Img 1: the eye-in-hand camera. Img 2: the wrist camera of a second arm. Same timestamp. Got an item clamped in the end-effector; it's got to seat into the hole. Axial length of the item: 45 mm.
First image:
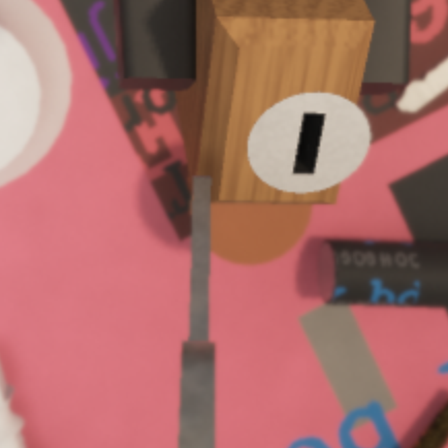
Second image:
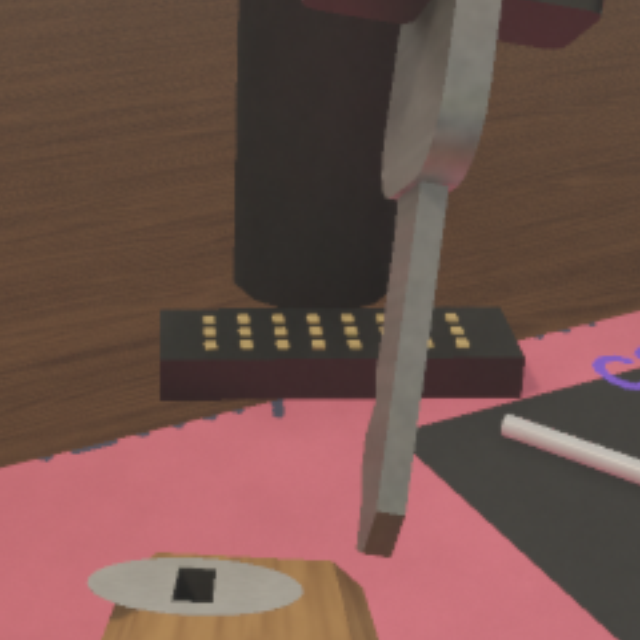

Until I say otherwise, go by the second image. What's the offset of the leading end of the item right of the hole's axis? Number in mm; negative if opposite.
11.5

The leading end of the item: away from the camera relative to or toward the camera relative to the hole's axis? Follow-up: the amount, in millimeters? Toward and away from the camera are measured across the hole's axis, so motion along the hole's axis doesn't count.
away, 4.9 mm

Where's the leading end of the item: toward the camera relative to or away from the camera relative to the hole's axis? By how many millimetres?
away, 4.9 mm

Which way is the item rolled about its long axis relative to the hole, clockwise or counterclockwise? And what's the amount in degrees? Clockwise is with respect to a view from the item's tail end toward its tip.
counterclockwise, 5°

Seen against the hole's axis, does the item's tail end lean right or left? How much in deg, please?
right, 7°

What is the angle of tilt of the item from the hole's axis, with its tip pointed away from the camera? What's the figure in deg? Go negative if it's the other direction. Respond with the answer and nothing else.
-8

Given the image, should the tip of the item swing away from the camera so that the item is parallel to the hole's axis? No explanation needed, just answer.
yes
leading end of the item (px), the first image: (202, 183)
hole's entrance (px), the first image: (308, 143)
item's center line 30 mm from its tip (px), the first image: (196, 429)
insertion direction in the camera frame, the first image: [-0.06, -0.51, 0.86]
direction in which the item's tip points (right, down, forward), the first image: [0.07, -0.62, 0.78]
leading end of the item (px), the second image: (373, 554)
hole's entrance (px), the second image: (194, 585)
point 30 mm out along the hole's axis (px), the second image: (211, 119)
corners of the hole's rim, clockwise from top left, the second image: (178, 567), (216, 569), (212, 604), (171, 601)
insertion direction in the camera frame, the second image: [-0.04, 1.00, -0.04]
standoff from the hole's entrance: 1.5 mm
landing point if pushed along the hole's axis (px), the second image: (372, 576)
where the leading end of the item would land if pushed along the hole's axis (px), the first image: (200, 174)
